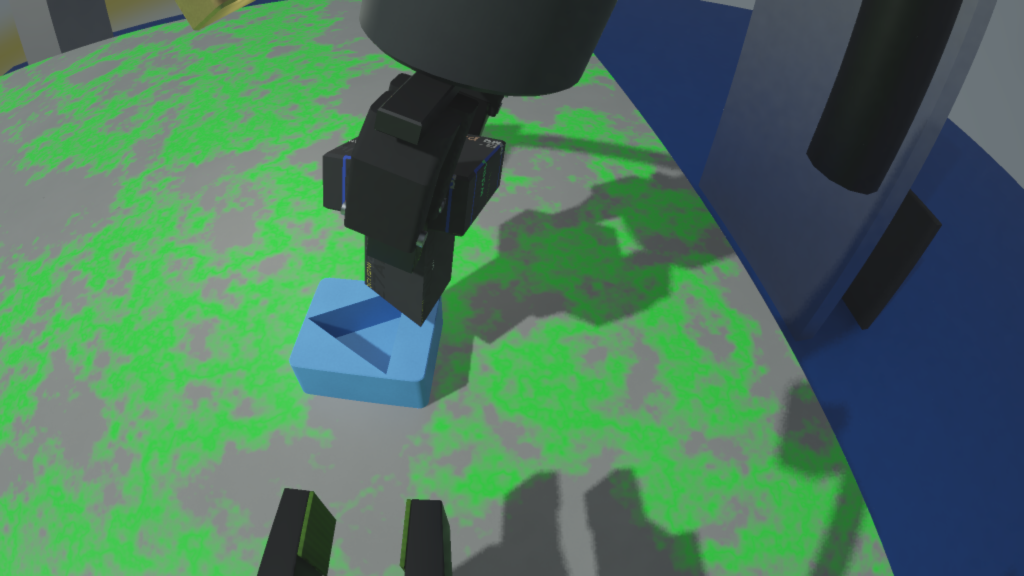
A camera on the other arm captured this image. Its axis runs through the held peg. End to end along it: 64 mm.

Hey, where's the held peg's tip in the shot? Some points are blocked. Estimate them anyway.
(412, 298)
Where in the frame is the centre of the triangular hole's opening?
(366, 324)
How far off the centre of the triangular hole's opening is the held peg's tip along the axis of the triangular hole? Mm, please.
7 mm
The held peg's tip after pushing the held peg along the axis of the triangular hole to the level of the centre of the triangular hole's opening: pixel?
(413, 309)
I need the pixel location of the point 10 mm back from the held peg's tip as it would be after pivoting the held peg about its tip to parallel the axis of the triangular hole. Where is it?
(410, 281)
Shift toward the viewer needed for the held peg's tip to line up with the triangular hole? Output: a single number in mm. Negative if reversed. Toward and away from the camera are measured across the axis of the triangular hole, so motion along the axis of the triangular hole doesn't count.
4
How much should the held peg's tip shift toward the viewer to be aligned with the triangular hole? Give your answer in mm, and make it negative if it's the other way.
4
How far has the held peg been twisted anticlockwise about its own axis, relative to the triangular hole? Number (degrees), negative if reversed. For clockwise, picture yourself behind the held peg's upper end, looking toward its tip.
-10
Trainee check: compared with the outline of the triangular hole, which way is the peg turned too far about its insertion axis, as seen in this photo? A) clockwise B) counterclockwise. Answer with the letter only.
A
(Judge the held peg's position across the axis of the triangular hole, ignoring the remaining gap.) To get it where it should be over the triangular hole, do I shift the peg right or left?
left
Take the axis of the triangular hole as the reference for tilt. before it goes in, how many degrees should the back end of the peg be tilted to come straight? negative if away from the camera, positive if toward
+13°
